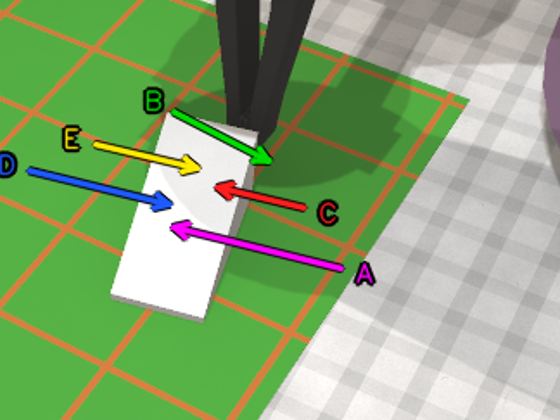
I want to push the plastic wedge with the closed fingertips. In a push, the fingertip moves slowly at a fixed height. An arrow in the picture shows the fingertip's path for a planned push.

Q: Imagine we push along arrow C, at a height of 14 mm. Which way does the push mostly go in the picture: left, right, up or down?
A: left

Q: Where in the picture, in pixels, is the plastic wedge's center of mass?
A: (191, 206)

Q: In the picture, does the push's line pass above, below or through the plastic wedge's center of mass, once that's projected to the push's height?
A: Above it

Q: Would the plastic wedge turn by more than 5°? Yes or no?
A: Yes
